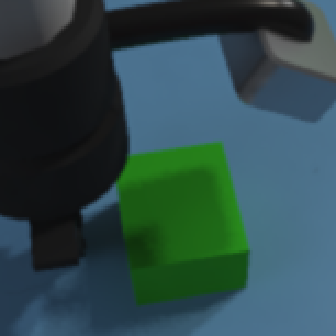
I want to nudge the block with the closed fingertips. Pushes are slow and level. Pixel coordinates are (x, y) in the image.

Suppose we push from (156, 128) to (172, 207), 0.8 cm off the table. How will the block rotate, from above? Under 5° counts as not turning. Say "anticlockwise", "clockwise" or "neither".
neither
